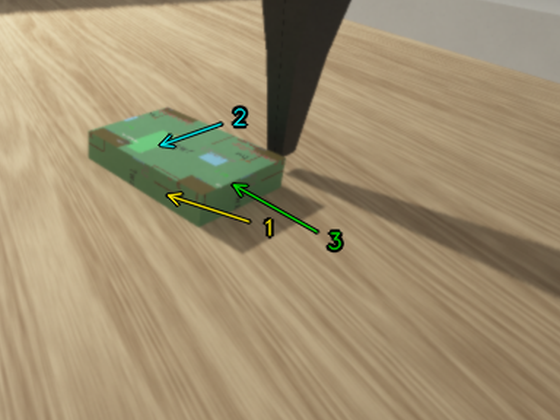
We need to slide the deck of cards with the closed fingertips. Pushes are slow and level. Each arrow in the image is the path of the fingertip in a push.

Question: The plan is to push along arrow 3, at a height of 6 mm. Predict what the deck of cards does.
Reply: It slides along with almost no turn.
